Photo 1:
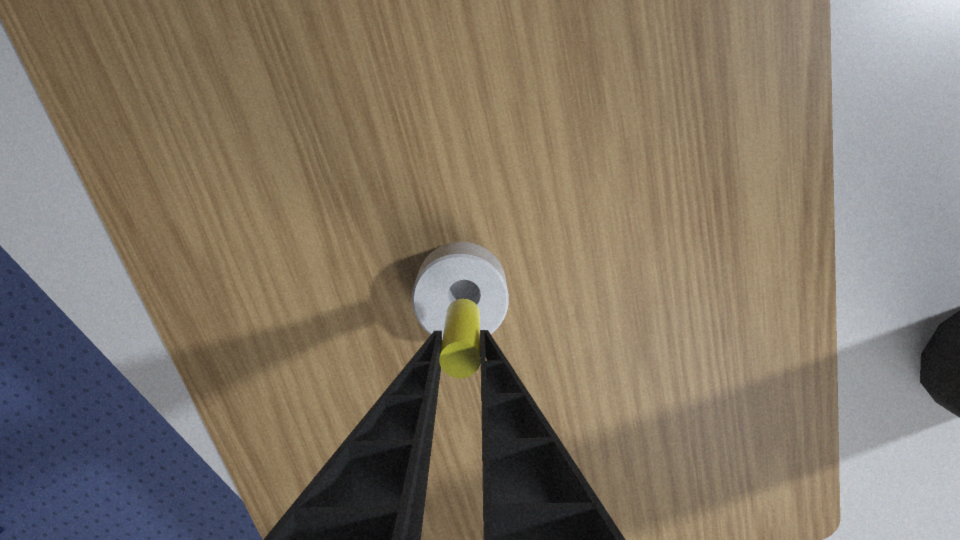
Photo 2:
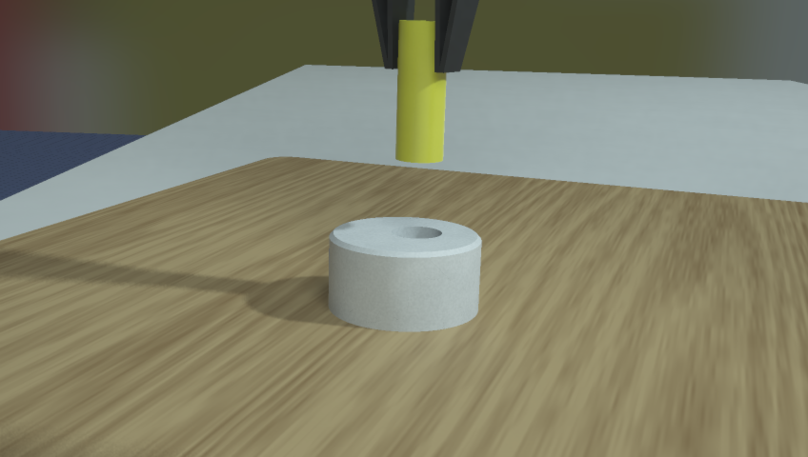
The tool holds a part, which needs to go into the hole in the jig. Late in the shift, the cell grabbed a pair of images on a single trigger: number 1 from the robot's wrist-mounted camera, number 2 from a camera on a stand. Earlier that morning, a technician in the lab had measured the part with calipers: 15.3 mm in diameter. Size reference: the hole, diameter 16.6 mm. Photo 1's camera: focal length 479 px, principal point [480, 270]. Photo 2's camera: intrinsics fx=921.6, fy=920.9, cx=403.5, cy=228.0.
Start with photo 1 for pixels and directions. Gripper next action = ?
It's lined up and straight, so guide it straight in.
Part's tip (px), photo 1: [463, 314]
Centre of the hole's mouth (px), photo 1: [464, 295]
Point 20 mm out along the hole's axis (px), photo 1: [463, 310]
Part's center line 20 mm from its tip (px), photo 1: [461, 333]
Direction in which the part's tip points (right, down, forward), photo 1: [-0.01, -0.31, 0.95]
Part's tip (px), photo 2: [419, 159]
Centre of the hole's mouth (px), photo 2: [416, 232]
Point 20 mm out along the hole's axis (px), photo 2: [418, 171]
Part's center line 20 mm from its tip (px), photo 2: [421, 96]
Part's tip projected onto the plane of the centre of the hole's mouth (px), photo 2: [416, 232]
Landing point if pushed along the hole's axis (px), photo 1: [464, 295]
